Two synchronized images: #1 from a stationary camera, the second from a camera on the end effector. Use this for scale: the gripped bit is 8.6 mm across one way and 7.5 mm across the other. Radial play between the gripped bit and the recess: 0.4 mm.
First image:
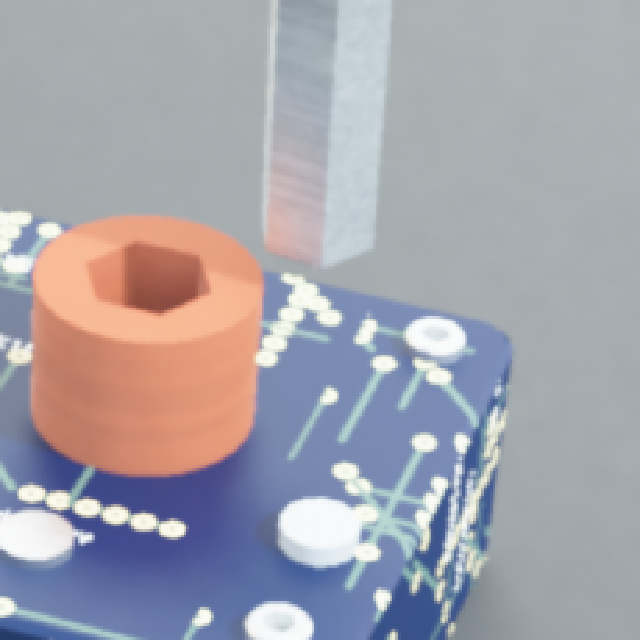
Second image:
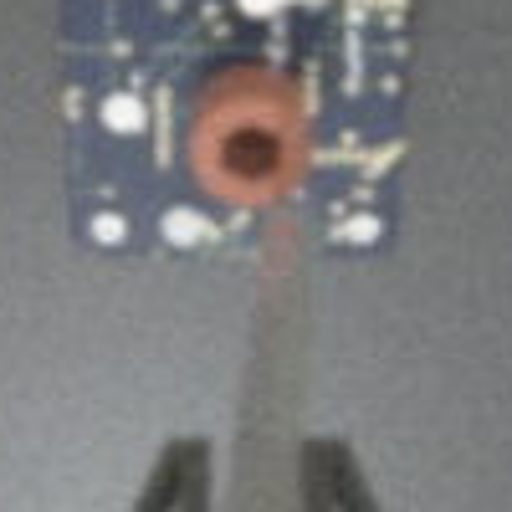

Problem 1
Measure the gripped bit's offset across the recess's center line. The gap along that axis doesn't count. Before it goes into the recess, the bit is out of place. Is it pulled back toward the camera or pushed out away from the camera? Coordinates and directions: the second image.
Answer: Pushed out

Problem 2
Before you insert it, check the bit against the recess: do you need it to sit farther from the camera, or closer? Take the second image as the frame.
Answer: Closer

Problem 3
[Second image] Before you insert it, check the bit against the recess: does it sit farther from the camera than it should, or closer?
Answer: Farther

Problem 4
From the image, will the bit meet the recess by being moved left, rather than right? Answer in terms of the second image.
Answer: Yes

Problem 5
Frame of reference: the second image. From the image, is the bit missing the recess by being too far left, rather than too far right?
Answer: No

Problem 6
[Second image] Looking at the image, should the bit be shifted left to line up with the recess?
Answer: Yes

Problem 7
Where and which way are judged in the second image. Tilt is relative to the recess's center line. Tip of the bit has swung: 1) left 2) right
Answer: 2

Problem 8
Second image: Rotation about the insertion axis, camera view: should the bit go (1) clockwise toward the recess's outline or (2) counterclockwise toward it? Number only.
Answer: 2

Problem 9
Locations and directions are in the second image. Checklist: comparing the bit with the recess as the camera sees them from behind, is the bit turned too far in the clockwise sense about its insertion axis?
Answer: Yes

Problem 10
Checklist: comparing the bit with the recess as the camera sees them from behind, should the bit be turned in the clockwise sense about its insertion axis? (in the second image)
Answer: No
